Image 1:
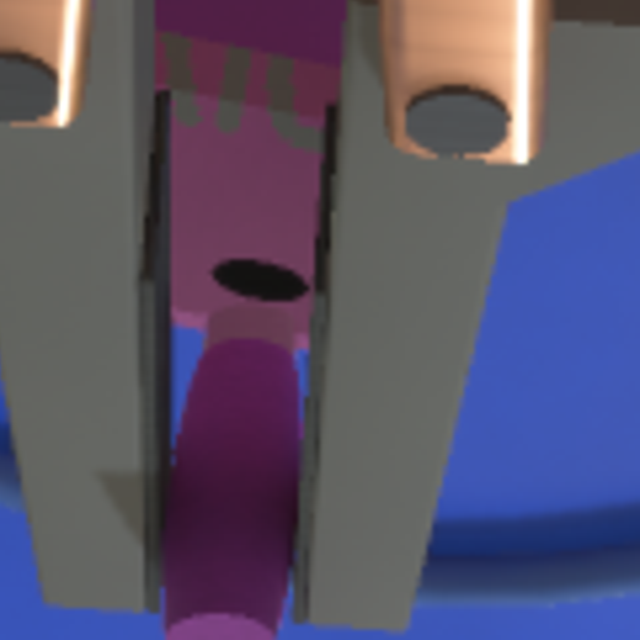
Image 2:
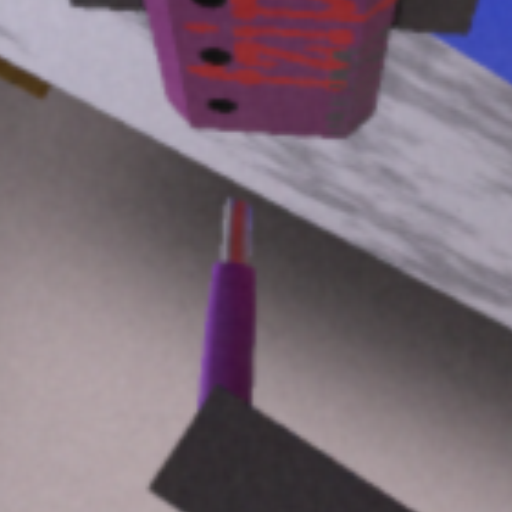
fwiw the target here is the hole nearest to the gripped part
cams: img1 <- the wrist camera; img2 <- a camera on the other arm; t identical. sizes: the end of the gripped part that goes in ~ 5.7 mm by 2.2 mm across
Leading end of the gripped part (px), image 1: (251, 318)
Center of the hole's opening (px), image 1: (260, 280)
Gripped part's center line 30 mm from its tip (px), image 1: (225, 581)
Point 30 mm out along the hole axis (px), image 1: (235, 529)
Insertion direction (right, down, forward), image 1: [0.02, -0.67, 0.74]
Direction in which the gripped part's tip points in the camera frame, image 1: [0.02, -0.67, 0.74]
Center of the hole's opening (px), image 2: (221, 105)
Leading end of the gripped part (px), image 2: (239, 204)
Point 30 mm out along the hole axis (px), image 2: (198, 432)
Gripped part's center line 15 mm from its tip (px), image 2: (227, 367)
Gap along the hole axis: 9.1 mm
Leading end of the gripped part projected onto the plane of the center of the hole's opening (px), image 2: (246, 106)
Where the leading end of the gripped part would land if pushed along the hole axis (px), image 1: (258, 248)

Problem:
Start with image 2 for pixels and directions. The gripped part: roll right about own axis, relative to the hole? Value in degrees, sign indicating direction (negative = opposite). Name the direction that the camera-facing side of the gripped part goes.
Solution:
-12

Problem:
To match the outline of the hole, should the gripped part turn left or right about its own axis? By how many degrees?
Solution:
Right, 12 degrees

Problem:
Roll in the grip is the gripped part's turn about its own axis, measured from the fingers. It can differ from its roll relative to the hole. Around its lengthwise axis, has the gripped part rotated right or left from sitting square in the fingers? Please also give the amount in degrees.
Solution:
Left, 4 degrees

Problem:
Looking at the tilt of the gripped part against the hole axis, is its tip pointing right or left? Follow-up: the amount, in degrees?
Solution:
0 degrees

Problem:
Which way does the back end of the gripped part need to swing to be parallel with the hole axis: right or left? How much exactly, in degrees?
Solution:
0 degrees

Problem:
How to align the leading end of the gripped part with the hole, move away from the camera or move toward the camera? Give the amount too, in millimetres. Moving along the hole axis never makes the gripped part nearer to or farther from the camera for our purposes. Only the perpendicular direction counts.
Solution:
Away, 0.6 mm

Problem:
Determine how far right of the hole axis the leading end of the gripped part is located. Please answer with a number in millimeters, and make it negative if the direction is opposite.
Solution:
2.2

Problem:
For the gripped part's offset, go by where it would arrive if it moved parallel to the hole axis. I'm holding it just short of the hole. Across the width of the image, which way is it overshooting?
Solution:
To the right.
